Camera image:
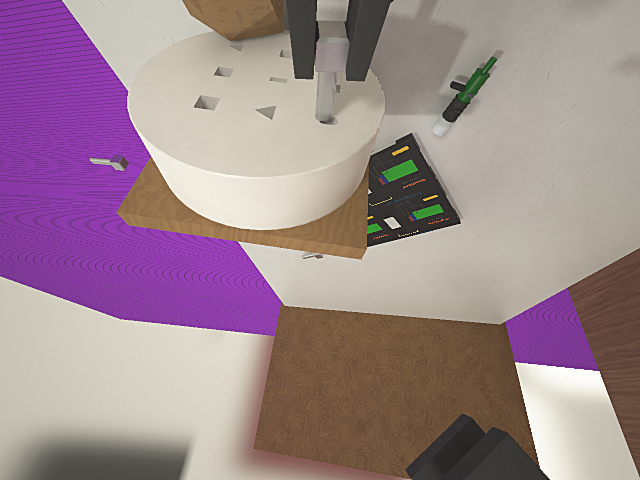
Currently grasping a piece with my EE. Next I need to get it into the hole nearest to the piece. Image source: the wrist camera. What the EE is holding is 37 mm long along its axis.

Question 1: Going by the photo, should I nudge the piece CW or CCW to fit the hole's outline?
Nudge it 10.7° CW.
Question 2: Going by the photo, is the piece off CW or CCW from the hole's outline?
It's off 10.7° CCW.
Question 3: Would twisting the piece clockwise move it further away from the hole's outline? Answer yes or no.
No
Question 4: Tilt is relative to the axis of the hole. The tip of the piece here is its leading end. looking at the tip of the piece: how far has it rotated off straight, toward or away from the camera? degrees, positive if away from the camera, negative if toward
+8.1°
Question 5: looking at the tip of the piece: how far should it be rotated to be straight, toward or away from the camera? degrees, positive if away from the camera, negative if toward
-8.1°
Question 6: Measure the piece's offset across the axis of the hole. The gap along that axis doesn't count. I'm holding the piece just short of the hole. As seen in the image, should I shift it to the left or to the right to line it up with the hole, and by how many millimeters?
To the right, 2.4 mm
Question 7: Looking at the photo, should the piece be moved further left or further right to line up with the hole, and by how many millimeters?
Further right, 2.4 mm
